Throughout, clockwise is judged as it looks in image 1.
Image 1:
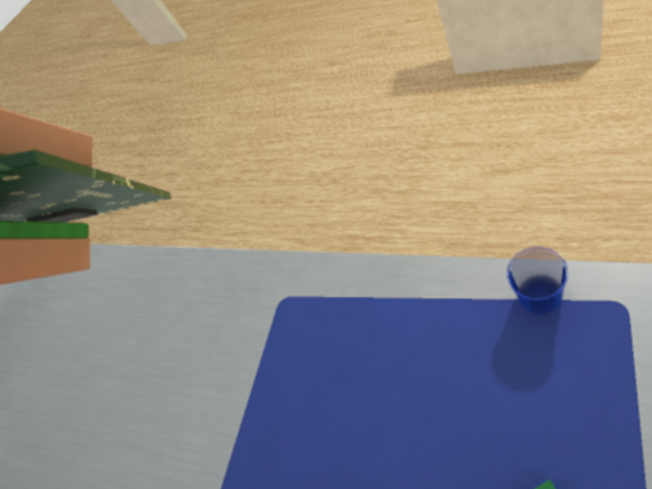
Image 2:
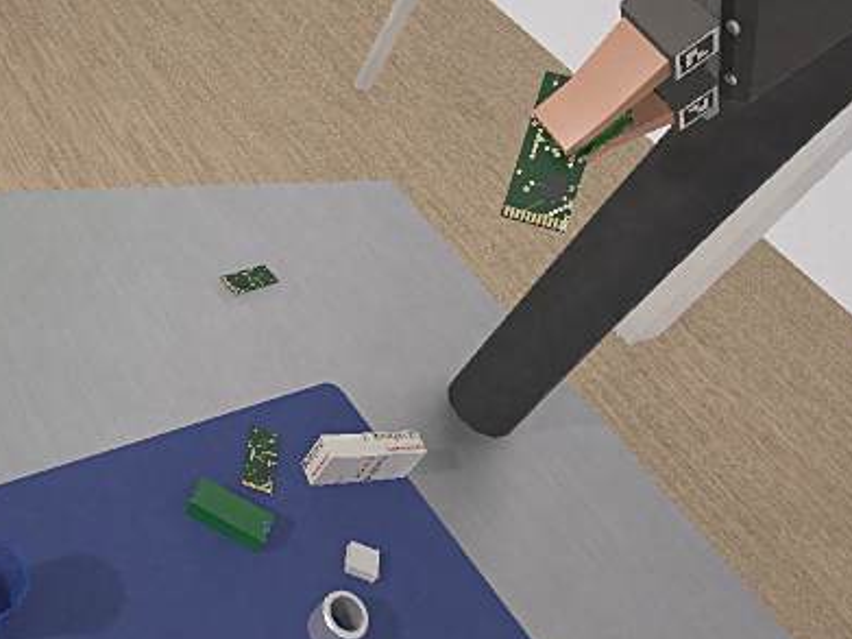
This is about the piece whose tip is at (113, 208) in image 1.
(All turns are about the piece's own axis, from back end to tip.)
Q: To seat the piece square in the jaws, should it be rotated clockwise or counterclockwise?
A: clockwise
